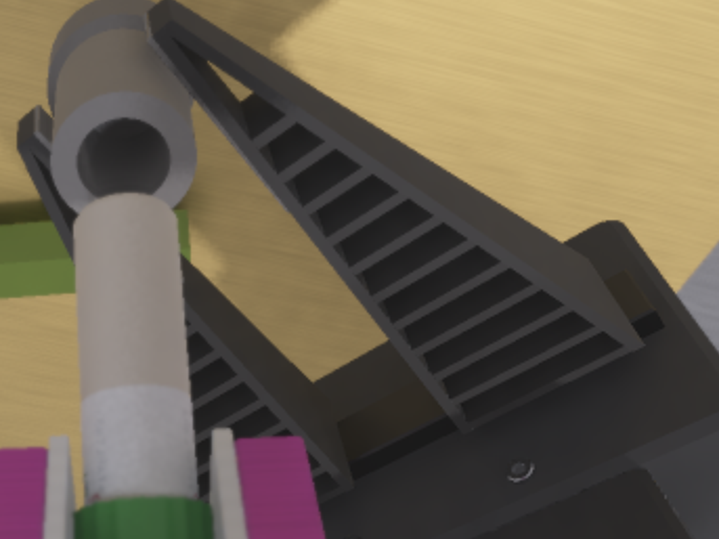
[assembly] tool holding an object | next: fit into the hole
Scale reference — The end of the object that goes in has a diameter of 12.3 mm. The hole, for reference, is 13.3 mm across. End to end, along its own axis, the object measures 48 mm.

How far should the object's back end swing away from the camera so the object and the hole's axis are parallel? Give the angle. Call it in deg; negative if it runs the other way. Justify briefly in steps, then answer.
Leading end at (124, 218)
30 mm back along its center line: (138, 459)
If it were straight, that would be at (129, 379)
The difference has a component of 105.5 px farther from the camera
At about 7.14 px/mm, that's 105.5 / 7.14 = 14.8 mm
Its back end leans asin(14.8 / 30) = 30° that way, so its leading end points closer to the camera
So: -30
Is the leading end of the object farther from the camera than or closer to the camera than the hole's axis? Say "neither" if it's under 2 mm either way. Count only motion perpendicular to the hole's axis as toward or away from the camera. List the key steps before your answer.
Leading end at (124, 218), hole at (123, 162)
Gap along the axis ≈ 24.1 mm
Pushed straight in, it lands at (121, 126)
Its miss has a component of 35.9 px closer to the camera
Scale that way ≈ 6.71 px/mm
Offset = 35.9 / 6.71 = 5.4 mm
So: Closer
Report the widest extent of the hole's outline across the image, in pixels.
94 px
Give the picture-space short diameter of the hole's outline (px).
86 px
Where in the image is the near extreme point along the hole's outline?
(122, 117)
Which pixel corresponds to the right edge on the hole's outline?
(170, 160)
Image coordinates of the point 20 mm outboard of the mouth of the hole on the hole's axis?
(125, 238)
